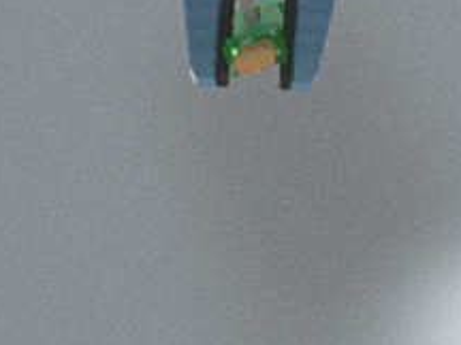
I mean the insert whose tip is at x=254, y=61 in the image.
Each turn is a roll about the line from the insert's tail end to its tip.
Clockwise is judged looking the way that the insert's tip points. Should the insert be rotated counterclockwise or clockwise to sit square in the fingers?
counterclockwise
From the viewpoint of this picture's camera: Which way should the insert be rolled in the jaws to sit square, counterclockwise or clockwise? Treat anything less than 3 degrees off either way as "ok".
clockwise
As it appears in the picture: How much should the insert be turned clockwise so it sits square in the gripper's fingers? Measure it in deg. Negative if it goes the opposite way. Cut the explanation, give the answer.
20
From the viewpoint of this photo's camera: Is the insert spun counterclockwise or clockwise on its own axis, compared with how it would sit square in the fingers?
counterclockwise
